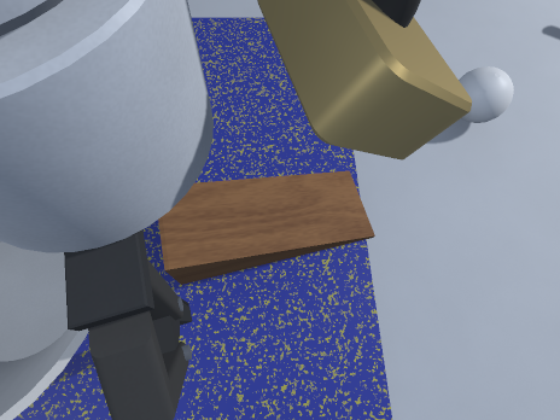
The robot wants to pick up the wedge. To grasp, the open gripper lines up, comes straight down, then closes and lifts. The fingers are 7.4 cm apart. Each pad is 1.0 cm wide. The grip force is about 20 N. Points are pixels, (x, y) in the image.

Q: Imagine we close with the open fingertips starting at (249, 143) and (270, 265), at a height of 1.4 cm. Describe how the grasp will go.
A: It's held firmly, and lifts cleanly.
